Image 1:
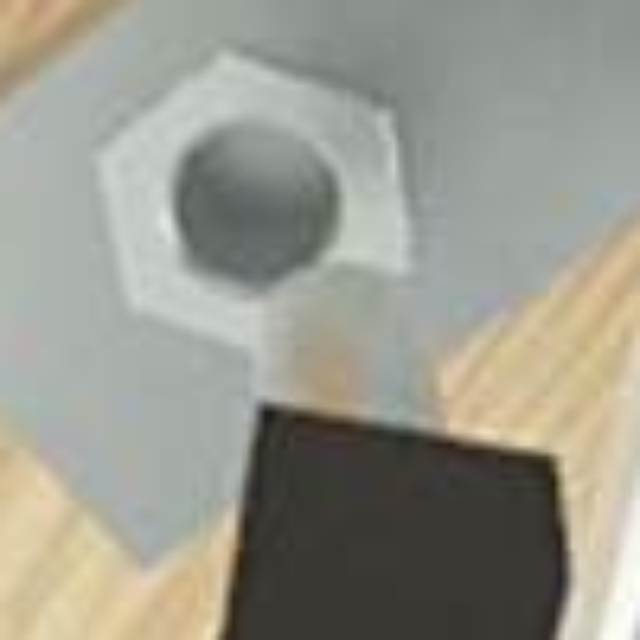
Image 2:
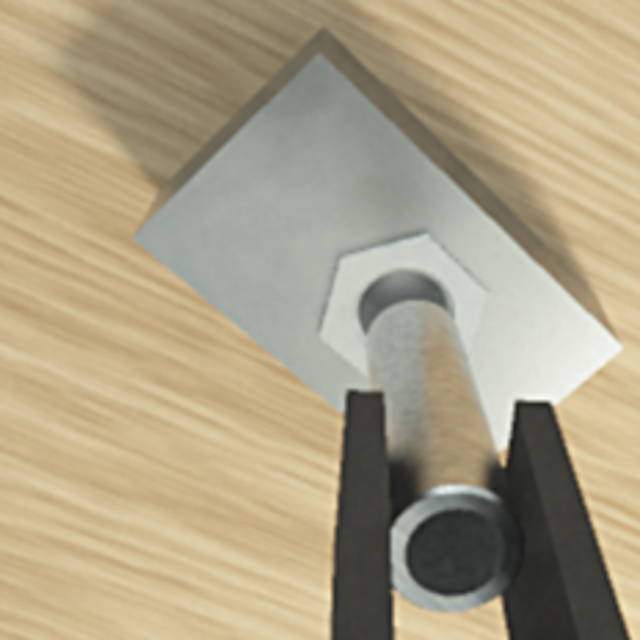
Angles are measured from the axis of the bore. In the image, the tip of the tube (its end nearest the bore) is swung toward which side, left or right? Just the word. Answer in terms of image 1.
left
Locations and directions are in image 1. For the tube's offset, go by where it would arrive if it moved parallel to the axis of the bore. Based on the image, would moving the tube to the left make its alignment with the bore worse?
No
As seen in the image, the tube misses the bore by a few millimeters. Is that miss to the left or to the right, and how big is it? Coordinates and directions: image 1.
To the right, 10 mm
